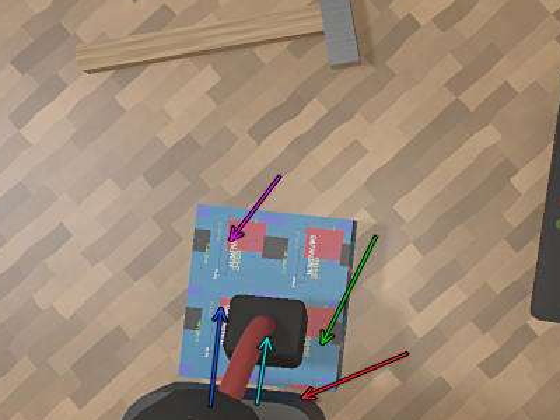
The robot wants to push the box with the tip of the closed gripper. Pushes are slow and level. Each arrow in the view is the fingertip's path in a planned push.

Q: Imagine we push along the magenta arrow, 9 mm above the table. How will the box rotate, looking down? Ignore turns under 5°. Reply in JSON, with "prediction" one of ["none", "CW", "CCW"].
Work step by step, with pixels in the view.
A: The push goes from (279, 176) to (231, 239).
In the view, it goes mostly down.
The center of mass is at (270, 296).
The push's line passes left of the center of mass.
Pushing down, left of the center of mass, turns it counterclockwise.
Answer: {"prediction": "CCW"}
